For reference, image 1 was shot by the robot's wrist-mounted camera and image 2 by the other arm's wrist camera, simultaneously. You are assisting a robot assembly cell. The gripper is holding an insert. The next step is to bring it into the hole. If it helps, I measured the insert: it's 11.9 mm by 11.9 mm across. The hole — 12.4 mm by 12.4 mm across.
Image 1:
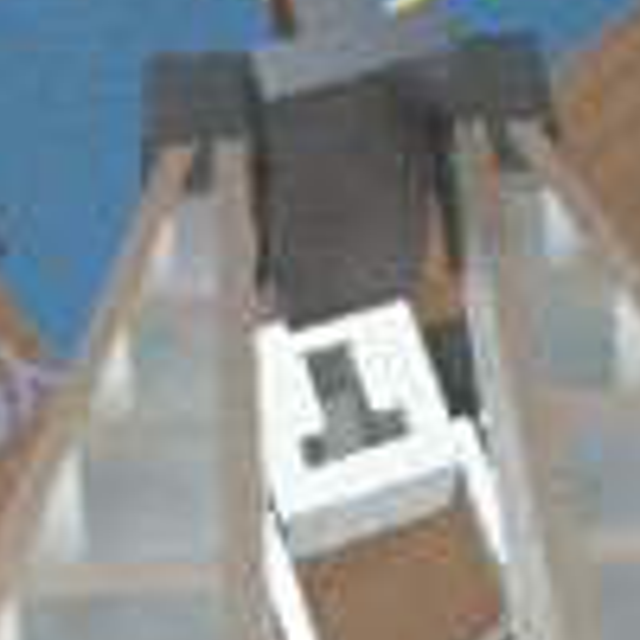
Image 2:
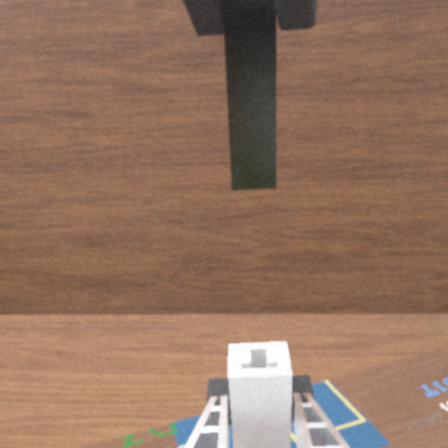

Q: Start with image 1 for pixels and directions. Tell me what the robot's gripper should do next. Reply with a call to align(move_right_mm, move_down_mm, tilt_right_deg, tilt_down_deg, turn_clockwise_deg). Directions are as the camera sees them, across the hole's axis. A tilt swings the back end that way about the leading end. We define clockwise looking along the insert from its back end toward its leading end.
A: align(1.0, 2.6, 0, 0, -2)
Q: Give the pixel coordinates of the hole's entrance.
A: [343, 399]
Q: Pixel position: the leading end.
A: [333, 252]
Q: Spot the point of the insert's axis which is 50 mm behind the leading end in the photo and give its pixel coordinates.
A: [331, 73]
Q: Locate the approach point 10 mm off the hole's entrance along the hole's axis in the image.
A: [343, 381]
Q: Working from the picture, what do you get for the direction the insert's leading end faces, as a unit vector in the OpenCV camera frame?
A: [0.06, 0.34, 0.94]
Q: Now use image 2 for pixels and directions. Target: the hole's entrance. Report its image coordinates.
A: [258, 358]
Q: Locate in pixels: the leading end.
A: [254, 184]
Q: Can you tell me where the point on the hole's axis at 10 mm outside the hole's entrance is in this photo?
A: [258, 332]
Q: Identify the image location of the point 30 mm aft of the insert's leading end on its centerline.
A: [250, 54]
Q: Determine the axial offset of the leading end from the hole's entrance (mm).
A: 55 mm
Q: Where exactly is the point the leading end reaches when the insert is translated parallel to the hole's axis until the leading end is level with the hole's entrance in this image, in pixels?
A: [258, 353]
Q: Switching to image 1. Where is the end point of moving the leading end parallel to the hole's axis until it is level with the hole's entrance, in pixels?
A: [333, 375]
